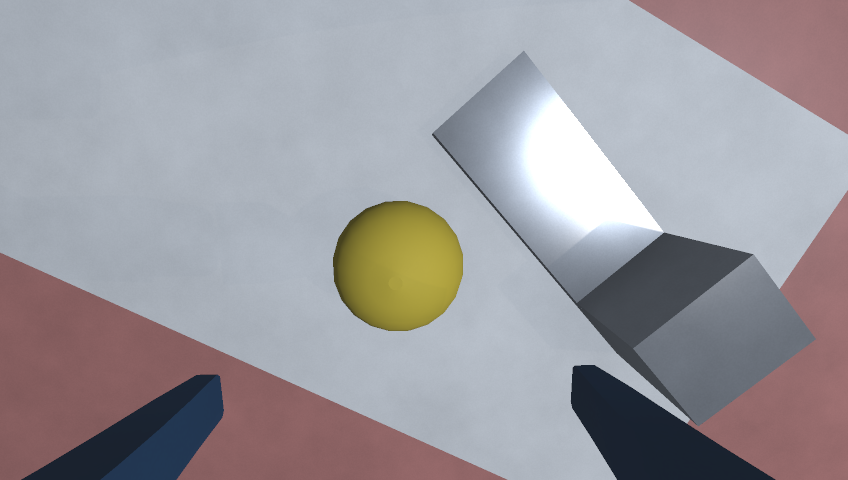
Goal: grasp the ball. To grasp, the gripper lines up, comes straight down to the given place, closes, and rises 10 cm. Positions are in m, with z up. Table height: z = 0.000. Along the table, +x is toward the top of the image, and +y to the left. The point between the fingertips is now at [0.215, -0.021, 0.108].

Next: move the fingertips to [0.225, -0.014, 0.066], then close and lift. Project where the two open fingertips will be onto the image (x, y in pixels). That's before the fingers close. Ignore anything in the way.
[252, 311] and [515, 305]

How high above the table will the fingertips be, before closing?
0.066 m

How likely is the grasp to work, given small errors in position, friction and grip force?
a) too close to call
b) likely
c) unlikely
c
